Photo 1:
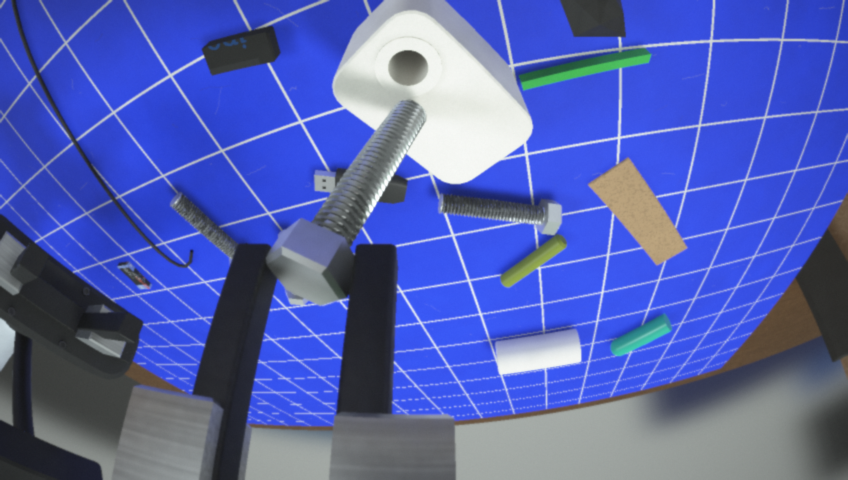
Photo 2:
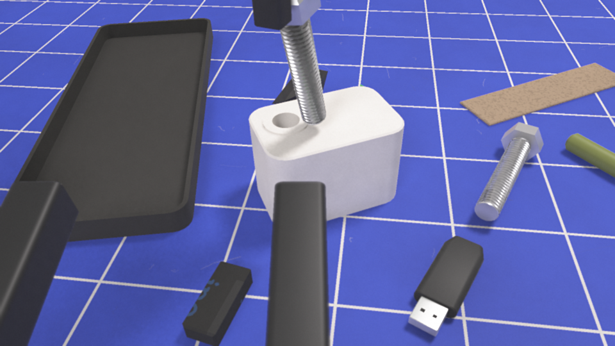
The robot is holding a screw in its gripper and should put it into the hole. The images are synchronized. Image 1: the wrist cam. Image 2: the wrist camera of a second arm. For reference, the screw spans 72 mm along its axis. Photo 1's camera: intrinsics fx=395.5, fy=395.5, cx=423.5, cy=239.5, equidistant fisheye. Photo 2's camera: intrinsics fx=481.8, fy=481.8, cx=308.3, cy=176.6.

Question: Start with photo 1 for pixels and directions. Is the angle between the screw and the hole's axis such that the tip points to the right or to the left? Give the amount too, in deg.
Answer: Right, 18.6 deg

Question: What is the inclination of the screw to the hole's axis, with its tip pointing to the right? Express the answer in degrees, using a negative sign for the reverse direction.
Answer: 18.6

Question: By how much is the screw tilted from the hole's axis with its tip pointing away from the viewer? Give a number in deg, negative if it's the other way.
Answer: -2.3

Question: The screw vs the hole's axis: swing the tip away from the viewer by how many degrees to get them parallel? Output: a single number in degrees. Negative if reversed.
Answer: 2.3

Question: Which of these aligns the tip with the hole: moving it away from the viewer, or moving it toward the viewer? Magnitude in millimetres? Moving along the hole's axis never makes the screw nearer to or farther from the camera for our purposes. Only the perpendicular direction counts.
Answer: Toward, 14.4 mm

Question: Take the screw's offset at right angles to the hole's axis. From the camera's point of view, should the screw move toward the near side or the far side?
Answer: Toward the near side.
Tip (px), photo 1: (410, 113)
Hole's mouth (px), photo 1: (408, 68)
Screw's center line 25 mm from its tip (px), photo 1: (381, 156)
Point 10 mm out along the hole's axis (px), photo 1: (407, 81)
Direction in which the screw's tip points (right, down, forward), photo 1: [0.32, -0.73, 0.60]
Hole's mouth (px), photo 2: (285, 120)
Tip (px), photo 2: (314, 116)
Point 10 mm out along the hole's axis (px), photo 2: (284, 102)
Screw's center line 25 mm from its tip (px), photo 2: (306, 78)
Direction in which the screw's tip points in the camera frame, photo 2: [0.14, 0.52, 0.84]
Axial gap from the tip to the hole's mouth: 5.6 mm
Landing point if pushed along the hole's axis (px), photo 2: (314, 125)
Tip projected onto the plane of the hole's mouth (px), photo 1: (411, 105)
